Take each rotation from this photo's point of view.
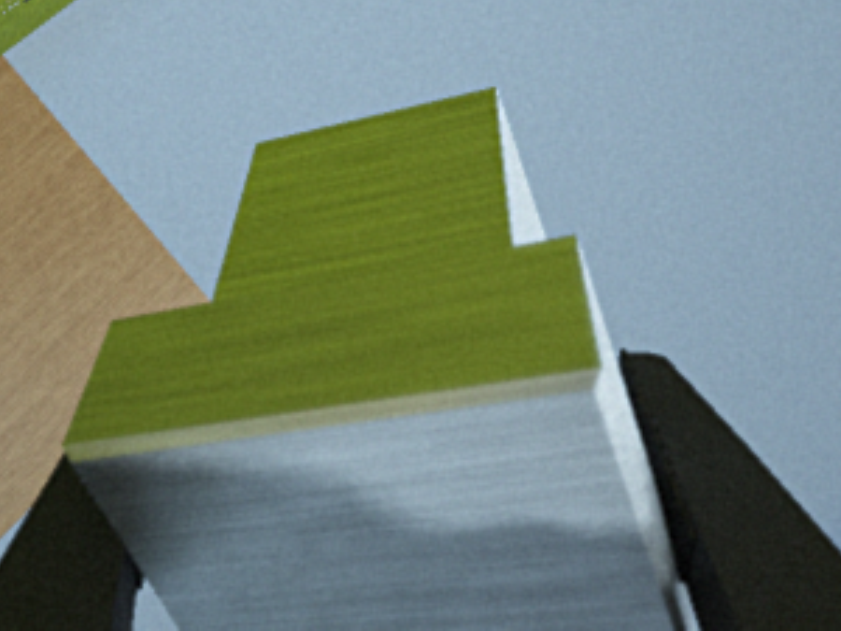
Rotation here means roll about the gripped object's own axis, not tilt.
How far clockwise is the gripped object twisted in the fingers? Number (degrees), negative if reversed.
-18
